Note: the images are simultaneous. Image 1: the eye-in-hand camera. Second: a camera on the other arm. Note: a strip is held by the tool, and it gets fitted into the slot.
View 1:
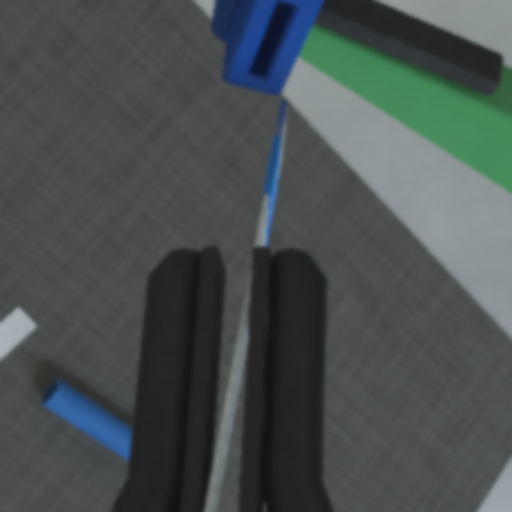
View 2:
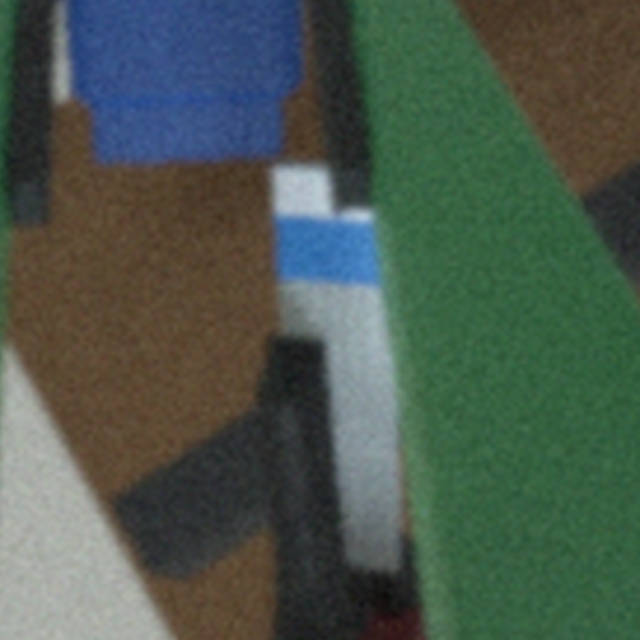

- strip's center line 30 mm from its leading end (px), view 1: (223, 442)
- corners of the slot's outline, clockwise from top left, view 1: (277, 3), (294, 8), (264, 80), (247, 76)
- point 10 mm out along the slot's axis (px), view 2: (192, 259)
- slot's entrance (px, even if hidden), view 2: (188, 141)
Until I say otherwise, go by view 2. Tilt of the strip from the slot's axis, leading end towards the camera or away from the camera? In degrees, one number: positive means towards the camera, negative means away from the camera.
4
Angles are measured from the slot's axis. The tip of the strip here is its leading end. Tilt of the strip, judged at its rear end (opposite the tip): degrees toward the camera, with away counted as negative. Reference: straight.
-4°
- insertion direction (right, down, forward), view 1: [0.02, -0.87, 0.49]
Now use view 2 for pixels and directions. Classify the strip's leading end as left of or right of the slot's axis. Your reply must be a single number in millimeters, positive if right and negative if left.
10.2
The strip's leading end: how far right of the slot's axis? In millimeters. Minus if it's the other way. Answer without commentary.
10.2
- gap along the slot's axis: 0.2 mm
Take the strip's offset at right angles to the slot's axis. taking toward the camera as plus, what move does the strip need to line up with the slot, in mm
-3.4 mm
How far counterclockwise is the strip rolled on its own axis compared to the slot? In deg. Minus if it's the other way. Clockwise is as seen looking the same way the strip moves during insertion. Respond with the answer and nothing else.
13
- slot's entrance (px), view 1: (270, 43)
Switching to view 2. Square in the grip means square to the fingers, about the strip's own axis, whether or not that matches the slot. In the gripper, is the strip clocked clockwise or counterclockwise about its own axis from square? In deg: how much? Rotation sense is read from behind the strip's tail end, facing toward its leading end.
clockwise, 8°
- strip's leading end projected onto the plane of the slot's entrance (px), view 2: (334, 165)
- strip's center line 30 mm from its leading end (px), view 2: (343, 482)
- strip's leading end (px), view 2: (334, 168)
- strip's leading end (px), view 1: (281, 128)
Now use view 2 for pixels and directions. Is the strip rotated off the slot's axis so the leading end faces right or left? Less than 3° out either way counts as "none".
none
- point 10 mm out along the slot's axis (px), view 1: (260, 142)
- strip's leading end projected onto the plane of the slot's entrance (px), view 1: (282, 126)
